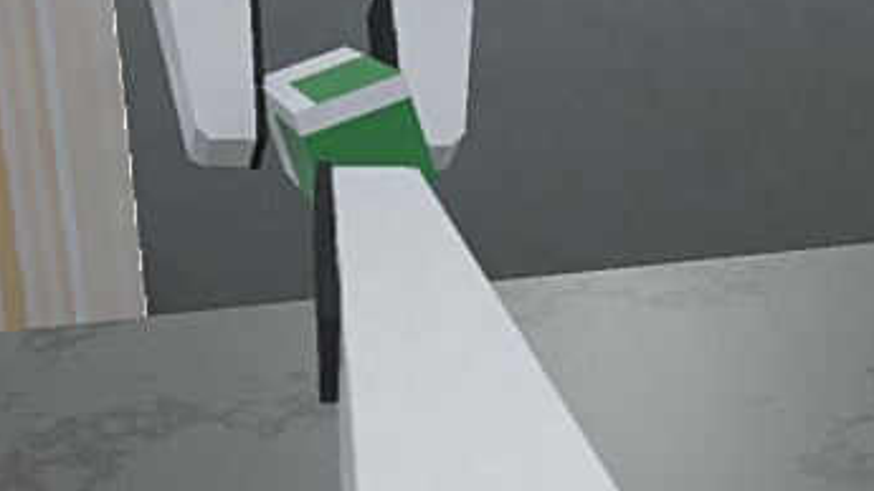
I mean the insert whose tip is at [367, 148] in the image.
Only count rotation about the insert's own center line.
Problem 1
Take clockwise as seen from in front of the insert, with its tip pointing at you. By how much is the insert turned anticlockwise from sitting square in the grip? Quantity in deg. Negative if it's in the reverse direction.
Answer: 22
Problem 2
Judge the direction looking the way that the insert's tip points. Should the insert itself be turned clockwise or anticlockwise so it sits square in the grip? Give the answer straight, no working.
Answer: anticlockwise
